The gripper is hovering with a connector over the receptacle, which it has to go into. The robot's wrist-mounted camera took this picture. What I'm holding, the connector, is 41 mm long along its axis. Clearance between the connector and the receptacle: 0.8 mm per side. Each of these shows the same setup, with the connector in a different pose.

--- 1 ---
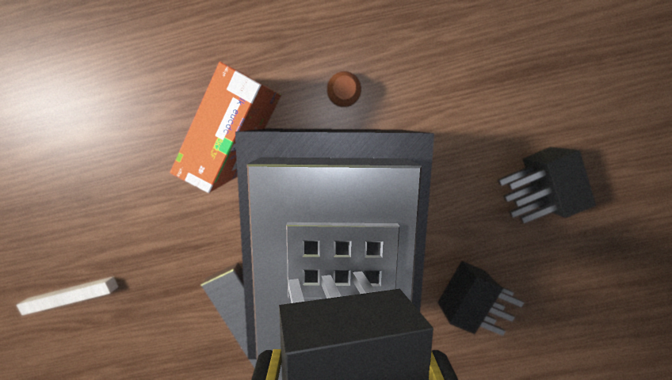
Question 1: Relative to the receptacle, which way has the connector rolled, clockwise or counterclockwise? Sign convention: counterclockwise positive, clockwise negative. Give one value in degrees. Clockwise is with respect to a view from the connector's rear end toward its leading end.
0

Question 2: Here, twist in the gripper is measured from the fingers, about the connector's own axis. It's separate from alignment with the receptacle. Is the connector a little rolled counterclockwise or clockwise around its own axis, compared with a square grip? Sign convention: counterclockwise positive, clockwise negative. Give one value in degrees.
0

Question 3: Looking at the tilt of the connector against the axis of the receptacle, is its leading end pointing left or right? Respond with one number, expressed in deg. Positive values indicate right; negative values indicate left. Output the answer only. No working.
-14

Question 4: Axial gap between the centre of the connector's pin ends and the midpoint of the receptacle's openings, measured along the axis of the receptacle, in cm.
0.7 cm

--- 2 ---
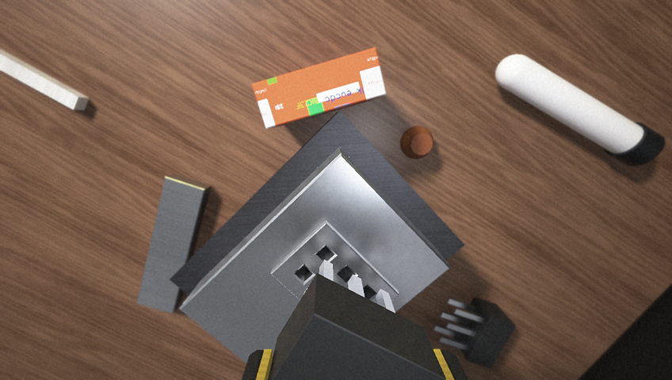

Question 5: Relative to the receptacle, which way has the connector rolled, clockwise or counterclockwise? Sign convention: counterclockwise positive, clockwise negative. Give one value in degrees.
16

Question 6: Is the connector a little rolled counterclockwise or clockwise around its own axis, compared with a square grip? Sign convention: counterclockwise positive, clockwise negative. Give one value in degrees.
-29

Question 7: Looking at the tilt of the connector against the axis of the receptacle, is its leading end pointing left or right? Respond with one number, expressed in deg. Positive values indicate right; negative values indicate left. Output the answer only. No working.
0

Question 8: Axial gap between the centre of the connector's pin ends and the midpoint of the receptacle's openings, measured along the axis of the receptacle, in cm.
0.8 cm

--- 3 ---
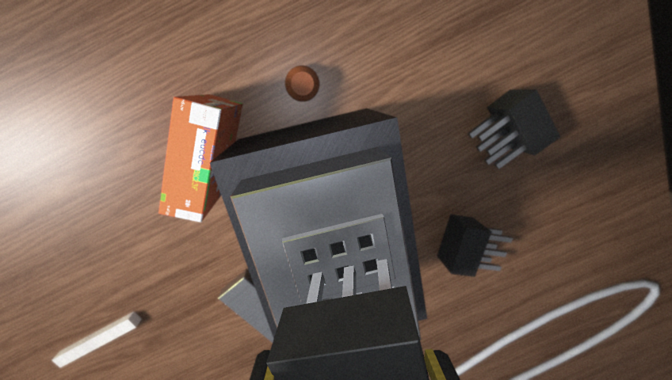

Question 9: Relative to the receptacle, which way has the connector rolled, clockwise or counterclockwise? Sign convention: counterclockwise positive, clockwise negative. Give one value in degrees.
4

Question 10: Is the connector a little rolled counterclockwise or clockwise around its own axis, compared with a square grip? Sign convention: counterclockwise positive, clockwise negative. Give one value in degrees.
17

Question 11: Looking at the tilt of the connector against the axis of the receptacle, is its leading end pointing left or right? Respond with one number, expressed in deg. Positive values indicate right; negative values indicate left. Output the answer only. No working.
10

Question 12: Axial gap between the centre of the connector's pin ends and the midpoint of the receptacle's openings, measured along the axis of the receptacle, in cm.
1.7 cm

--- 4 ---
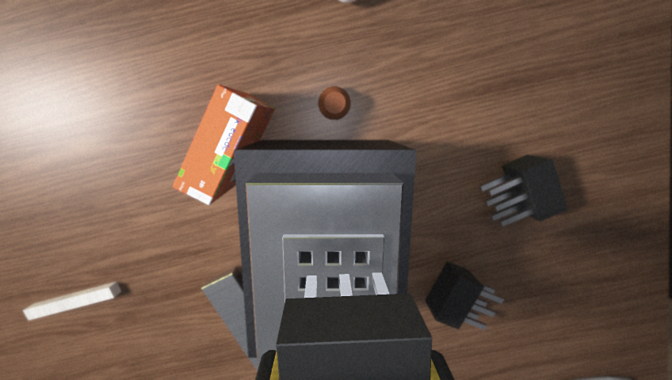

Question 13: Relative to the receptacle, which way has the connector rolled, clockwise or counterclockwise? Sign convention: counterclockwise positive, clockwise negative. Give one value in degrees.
2

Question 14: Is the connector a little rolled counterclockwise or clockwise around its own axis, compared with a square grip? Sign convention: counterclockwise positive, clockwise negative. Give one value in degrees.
2

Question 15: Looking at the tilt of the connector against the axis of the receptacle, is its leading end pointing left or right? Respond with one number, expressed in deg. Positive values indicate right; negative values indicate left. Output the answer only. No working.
0

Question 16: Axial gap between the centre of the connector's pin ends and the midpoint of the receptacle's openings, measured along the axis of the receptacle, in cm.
1.7 cm

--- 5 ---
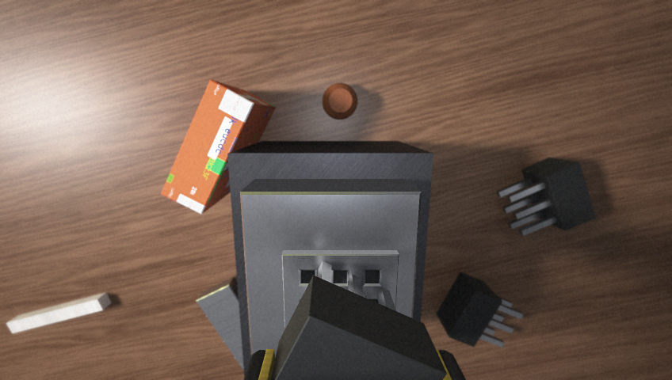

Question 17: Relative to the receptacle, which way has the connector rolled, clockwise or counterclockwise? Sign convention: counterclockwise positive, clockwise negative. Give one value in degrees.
-26

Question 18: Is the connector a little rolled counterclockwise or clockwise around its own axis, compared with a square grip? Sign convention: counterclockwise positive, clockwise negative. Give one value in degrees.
-26

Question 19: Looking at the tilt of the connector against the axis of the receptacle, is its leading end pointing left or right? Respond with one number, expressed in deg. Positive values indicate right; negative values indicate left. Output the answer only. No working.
0

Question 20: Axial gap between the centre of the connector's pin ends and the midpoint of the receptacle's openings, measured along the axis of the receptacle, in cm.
0.0 cm

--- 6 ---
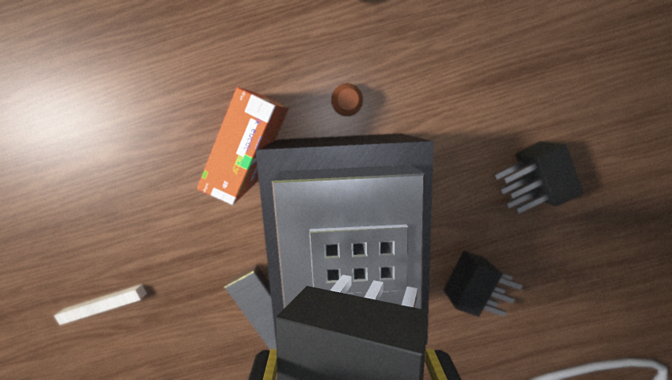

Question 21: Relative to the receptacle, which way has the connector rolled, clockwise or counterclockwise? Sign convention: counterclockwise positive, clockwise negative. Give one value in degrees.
-3

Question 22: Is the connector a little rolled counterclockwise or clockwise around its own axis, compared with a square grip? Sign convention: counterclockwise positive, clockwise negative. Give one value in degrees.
-1

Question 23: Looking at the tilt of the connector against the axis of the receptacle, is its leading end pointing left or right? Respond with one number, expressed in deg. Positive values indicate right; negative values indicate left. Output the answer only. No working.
20

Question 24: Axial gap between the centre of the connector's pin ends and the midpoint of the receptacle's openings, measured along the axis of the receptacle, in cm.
2.4 cm
